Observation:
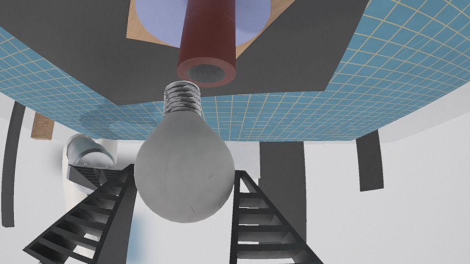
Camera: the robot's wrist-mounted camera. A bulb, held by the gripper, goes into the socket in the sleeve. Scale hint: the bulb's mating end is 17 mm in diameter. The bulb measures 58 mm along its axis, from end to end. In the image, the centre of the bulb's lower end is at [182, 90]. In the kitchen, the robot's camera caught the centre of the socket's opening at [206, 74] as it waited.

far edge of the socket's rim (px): [204, 83]
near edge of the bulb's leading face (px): [182, 79]
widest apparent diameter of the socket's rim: 38 px
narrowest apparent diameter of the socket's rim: 19 px

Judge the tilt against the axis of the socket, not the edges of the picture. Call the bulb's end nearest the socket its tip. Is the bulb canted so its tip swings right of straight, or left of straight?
Left

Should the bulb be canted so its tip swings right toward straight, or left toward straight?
Right
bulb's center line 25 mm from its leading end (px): [183, 139]
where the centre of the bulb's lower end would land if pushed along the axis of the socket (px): [183, 74]
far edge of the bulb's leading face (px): [182, 100]
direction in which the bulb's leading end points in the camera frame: [-0.14, -0.89, 0.44]

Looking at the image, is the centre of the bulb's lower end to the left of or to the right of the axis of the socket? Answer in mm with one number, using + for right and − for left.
-10.7

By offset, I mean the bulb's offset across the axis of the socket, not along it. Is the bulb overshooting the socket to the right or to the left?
left

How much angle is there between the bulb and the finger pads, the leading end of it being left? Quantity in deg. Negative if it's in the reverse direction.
10

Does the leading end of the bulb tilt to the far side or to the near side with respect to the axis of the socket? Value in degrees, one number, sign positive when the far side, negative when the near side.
13

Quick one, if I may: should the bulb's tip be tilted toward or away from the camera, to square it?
Toward
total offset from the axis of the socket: 10.9 mm
